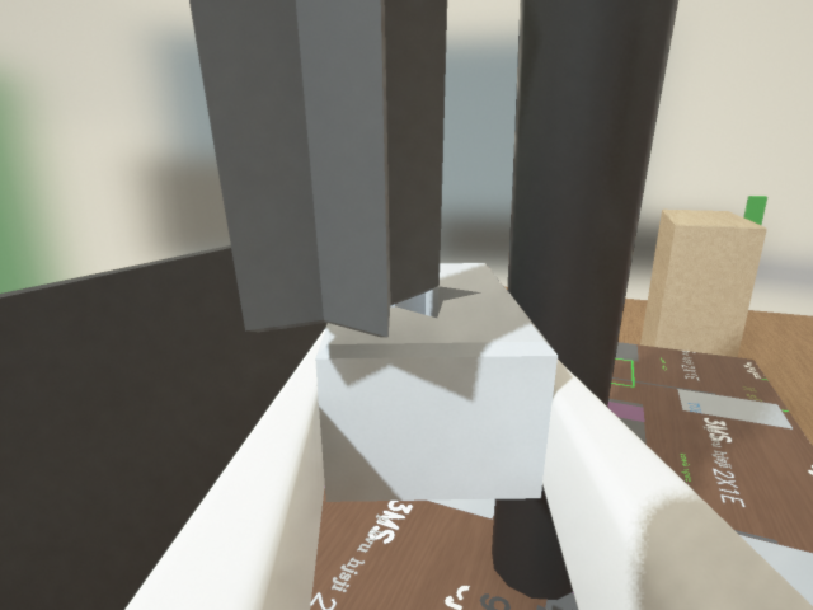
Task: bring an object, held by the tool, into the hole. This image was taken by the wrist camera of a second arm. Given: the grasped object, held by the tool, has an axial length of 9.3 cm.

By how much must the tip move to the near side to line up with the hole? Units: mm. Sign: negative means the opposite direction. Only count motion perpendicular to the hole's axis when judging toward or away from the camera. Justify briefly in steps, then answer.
Tip at (338, 299), hole at (407, 293)
Gap along the axis ≈ 11.0 mm
Pushed straight in, it lands at (341, 351)
Its miss has a component of 54.5 px to the near side
Scale that way ≈ 1.45 px/mm
Offset = 54.5 / 1.45 = 37.6 mm
Final answer: -37.6
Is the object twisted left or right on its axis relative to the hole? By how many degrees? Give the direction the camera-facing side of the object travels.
11° right
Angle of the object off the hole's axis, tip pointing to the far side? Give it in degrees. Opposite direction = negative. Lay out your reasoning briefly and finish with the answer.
If it were straight, the object would be seen about 72° from end-on
It's seen about 66° from end-on
Its back end leans 72 - 66 = 6° to the near side, so its tip points to the far side
Final answer: 6
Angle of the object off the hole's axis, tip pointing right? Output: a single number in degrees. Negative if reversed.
0
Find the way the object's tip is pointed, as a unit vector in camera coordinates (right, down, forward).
[0.01, 0.90, 0.44]
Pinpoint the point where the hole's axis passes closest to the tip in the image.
(407, 255)
